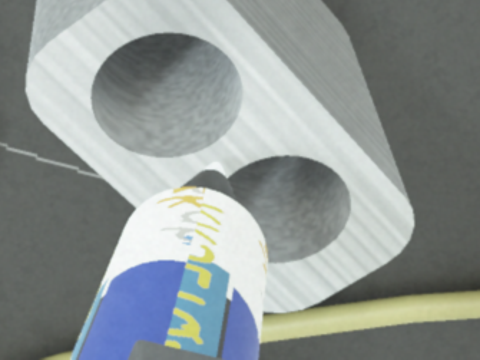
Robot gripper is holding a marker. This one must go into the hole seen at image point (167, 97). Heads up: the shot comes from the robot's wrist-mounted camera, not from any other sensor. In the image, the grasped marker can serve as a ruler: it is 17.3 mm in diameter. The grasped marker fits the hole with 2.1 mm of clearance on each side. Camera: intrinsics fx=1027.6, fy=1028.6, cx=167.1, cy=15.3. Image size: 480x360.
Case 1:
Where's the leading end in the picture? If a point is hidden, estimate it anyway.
(215, 167)
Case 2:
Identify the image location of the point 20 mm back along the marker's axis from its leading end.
(200, 227)
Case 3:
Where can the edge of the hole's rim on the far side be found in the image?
(173, 157)
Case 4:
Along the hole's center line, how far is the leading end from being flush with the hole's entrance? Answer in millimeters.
4.2 mm
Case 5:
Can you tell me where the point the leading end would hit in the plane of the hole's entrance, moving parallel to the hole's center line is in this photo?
(213, 149)
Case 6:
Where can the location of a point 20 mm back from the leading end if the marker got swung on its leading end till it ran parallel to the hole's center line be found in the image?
(228, 268)
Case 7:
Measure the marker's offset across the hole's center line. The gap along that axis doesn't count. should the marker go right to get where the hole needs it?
no
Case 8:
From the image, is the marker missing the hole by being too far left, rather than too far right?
No
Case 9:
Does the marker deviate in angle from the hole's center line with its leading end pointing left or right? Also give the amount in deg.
8.6° right
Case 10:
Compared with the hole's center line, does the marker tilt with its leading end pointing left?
no
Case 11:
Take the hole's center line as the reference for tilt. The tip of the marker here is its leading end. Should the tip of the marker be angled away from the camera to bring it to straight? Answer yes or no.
no
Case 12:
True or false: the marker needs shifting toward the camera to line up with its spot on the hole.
True
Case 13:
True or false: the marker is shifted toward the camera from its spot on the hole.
False
